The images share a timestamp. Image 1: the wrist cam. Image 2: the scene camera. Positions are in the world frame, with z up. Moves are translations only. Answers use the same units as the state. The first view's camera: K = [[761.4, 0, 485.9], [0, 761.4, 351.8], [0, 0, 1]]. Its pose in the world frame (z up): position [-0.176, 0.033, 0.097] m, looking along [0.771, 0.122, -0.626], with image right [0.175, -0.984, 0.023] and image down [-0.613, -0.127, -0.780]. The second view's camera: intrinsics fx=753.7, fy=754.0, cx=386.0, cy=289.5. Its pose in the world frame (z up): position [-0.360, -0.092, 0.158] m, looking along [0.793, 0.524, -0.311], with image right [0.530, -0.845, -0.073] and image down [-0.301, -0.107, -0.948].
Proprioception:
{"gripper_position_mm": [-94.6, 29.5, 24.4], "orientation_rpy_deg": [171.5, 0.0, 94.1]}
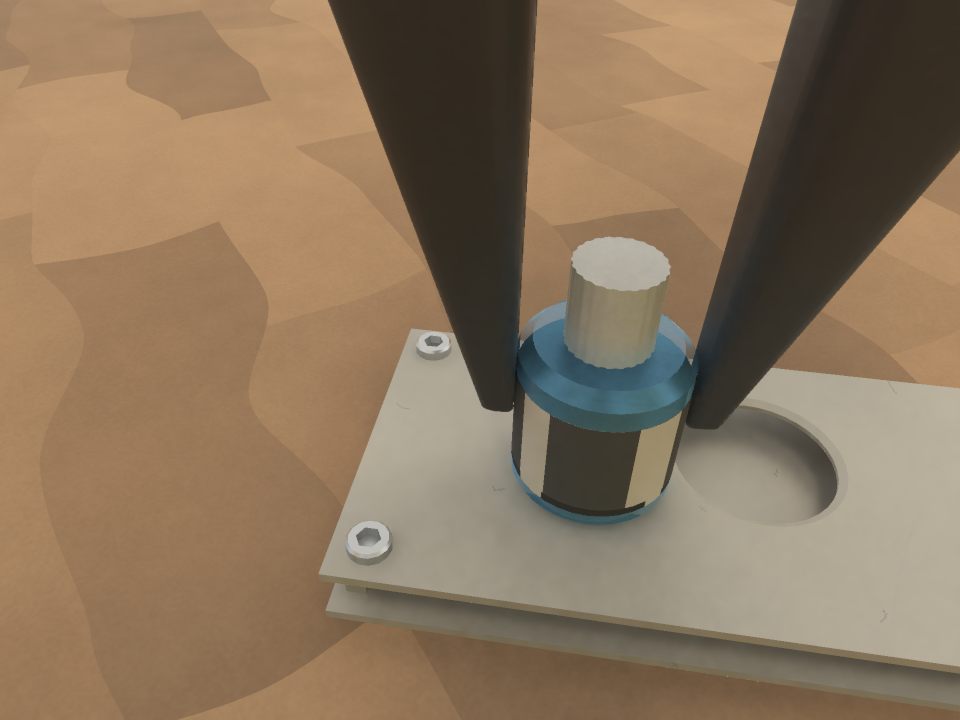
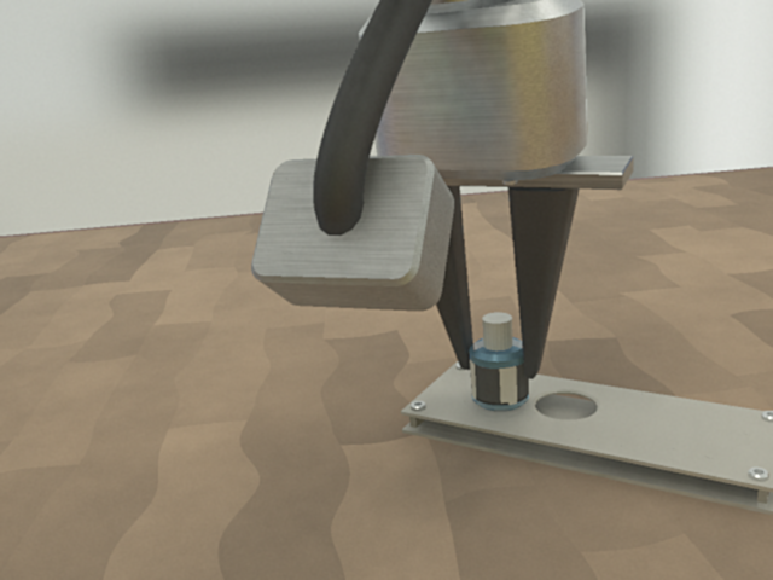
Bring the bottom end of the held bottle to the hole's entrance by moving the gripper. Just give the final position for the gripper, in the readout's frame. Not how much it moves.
[-86.4, 3.8, 24.0]
